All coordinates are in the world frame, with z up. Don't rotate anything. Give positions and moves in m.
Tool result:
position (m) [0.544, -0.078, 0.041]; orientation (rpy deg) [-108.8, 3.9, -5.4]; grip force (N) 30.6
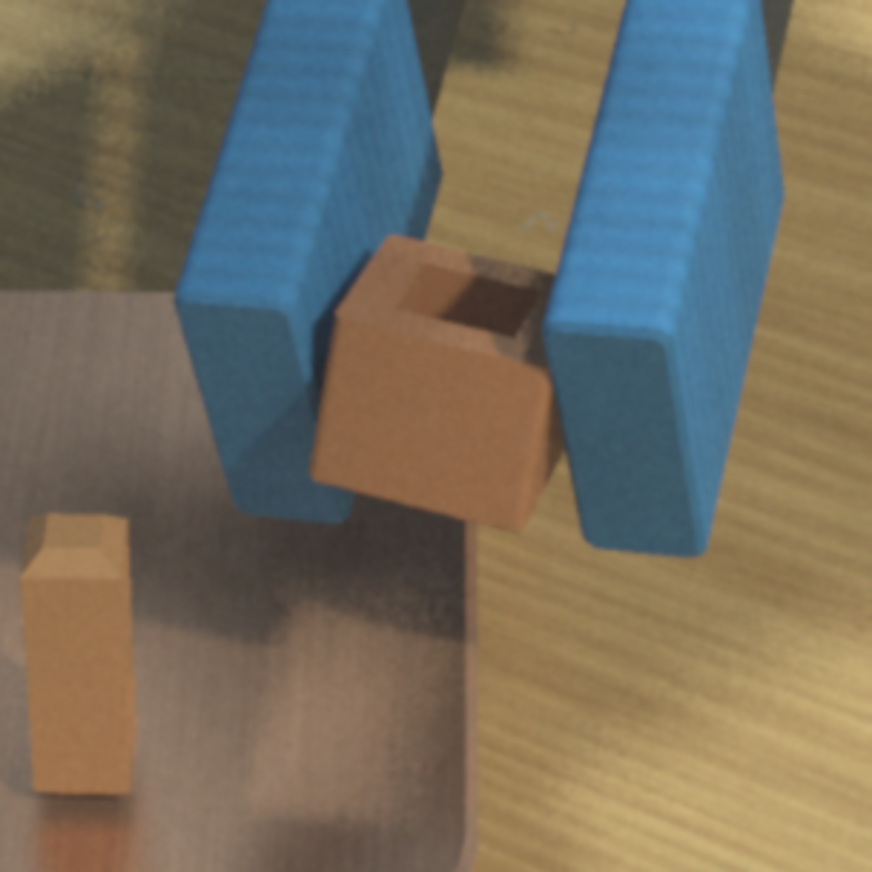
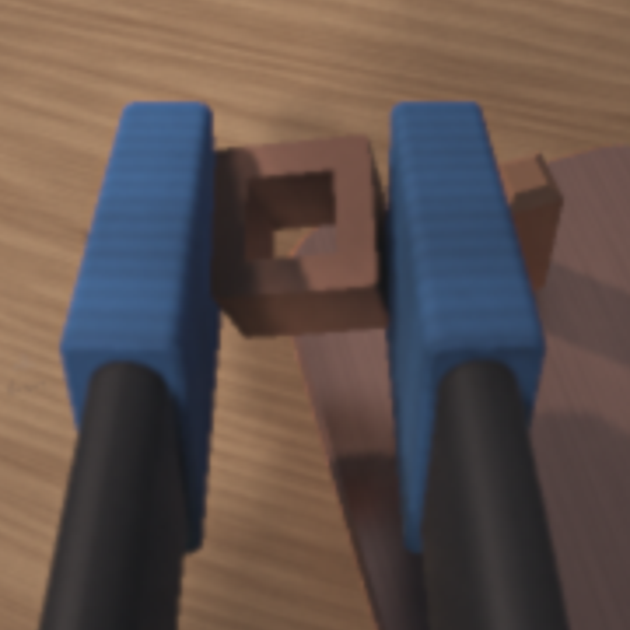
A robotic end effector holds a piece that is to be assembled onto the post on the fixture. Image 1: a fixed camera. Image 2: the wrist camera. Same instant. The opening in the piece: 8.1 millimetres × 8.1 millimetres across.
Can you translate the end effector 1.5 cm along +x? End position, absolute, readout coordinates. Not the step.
[0.559, -0.078, 0.041]
